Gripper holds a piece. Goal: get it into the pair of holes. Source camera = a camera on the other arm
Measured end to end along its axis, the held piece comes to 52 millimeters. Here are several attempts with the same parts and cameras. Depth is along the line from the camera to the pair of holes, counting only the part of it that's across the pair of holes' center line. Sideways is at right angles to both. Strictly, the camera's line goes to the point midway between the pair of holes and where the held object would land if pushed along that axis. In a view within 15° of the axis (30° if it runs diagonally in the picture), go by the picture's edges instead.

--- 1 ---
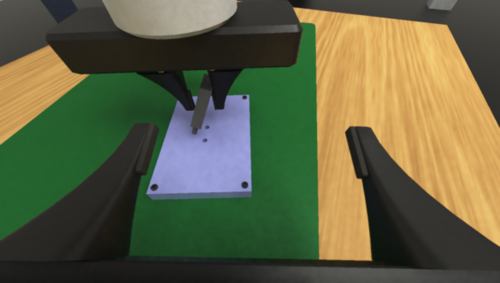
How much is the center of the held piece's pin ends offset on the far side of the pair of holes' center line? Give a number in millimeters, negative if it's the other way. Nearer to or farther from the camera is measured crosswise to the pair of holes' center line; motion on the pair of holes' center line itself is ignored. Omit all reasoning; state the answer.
4.6
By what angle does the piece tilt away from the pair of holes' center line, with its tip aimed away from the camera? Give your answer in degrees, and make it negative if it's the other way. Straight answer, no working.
-1
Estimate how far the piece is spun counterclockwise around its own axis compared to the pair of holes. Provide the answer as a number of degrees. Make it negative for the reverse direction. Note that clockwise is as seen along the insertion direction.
1
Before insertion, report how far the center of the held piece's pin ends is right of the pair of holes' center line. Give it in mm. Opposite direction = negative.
-8.1
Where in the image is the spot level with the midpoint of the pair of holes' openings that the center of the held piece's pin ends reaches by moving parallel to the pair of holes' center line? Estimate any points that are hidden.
(197, 132)

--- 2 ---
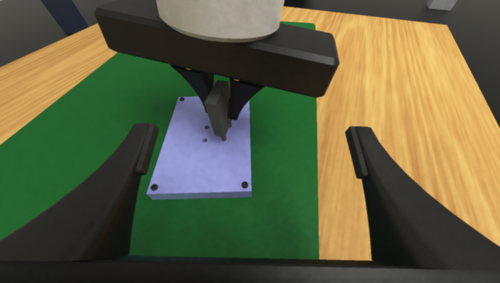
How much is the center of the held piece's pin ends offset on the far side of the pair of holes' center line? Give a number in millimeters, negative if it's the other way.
-8.0
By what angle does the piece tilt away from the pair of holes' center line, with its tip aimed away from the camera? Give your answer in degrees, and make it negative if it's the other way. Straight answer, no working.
-1
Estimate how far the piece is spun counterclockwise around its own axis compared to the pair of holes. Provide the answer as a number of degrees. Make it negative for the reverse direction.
-15
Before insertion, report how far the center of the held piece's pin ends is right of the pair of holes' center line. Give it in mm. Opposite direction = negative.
21.2
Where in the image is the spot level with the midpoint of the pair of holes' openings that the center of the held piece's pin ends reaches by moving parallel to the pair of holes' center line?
(227, 134)

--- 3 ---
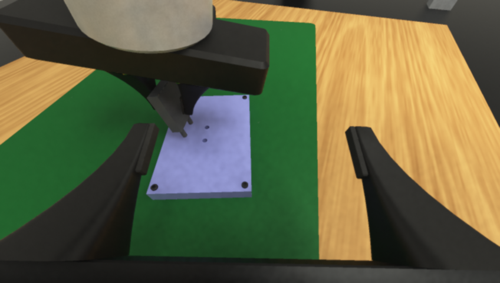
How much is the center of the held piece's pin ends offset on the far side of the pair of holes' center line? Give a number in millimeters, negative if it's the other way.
8.3
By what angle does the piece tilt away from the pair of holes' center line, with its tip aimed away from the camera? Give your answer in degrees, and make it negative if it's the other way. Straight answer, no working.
-7
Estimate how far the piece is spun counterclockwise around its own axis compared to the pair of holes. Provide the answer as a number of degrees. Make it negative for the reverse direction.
-8
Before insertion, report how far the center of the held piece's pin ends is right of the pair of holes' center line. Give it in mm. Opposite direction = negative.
-15.2
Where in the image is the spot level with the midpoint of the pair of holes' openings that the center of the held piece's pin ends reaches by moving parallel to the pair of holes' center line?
(189, 133)

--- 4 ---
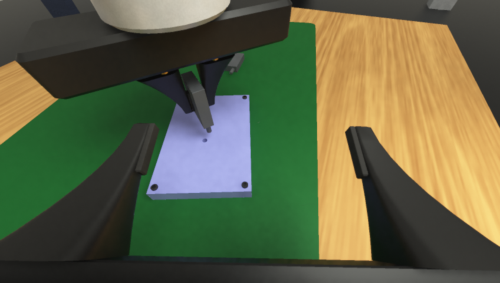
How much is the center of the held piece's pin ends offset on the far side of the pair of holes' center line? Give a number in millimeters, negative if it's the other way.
1.3
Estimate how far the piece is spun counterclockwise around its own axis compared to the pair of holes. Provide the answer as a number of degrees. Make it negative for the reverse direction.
28
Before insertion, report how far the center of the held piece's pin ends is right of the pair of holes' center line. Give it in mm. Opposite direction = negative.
2.5
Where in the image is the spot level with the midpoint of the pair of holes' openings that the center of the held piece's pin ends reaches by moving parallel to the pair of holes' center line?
(208, 132)

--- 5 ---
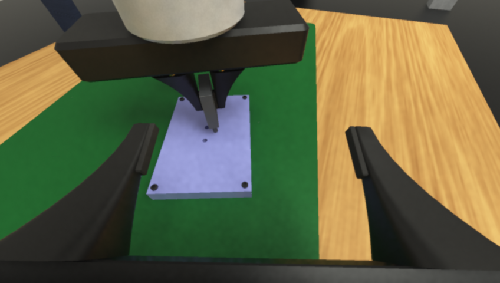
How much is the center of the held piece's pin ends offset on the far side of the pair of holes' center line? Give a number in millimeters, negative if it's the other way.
6.1
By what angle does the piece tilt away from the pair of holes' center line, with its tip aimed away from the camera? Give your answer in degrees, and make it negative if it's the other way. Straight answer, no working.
2
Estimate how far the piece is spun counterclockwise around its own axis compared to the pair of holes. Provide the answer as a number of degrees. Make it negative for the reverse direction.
10
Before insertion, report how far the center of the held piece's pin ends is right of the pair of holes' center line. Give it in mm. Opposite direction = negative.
11.4
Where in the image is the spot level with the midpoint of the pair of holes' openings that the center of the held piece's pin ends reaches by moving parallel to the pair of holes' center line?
(215, 126)

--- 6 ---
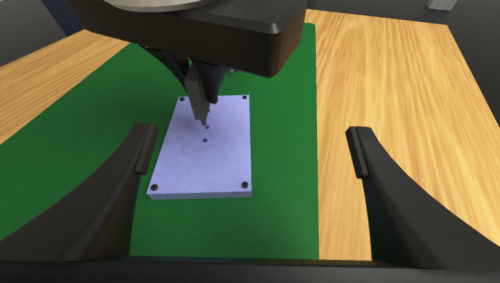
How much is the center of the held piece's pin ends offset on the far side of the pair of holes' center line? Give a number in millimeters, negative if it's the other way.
4.3
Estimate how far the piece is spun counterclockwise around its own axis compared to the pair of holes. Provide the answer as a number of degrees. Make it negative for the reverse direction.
-3
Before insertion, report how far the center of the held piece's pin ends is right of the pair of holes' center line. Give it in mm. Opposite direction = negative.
4.7
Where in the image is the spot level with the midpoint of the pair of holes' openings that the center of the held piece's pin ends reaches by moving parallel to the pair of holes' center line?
(209, 129)

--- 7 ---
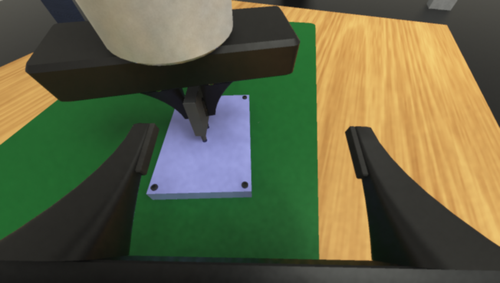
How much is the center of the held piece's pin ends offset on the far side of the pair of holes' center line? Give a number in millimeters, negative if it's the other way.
0.0
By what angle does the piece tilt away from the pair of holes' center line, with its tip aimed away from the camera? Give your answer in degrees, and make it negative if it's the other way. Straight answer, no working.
0
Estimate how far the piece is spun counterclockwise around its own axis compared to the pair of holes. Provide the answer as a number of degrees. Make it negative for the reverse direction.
0
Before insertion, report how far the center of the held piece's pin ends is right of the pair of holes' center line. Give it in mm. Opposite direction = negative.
0.0
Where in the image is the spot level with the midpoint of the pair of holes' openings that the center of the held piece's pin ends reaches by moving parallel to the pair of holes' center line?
(205, 133)

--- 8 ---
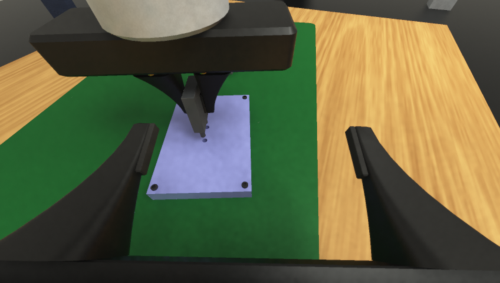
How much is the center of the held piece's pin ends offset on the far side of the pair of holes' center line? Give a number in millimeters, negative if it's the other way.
0.0
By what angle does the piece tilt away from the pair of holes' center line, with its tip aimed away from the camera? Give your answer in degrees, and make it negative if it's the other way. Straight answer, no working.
0
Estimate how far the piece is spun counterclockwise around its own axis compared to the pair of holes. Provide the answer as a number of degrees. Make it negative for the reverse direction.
0
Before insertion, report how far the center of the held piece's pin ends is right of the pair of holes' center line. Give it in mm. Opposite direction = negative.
0.0
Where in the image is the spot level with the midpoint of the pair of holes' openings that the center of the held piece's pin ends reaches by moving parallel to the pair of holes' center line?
(205, 133)
